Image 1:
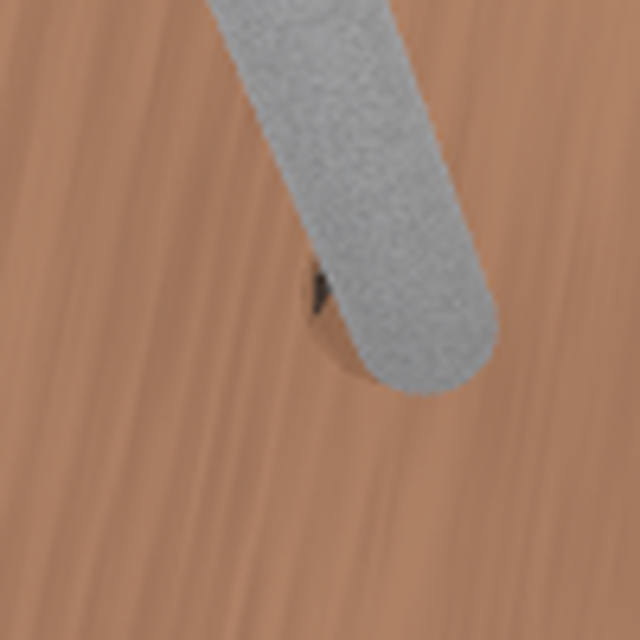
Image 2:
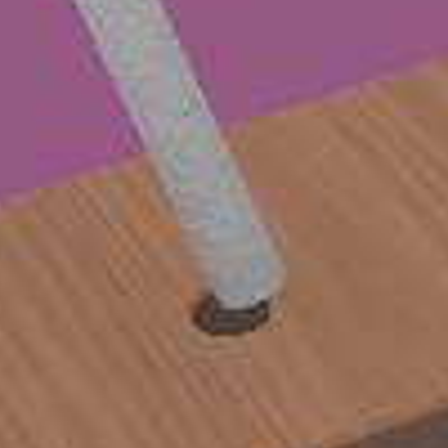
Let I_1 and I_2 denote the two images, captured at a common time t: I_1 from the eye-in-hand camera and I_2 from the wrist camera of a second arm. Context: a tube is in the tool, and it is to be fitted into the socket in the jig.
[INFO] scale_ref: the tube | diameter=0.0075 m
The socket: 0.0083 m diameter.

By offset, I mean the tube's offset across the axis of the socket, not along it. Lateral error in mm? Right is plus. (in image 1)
1.6 mm
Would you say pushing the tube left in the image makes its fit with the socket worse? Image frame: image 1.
No
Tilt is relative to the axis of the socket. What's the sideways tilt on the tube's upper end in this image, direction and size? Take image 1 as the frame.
Left, 10°
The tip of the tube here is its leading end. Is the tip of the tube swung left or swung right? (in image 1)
It's swung right.
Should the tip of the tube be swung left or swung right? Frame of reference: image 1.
It should be swung left.
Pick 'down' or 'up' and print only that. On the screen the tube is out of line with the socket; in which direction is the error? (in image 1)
down
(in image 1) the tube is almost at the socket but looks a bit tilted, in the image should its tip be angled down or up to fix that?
its tip should be angled up.
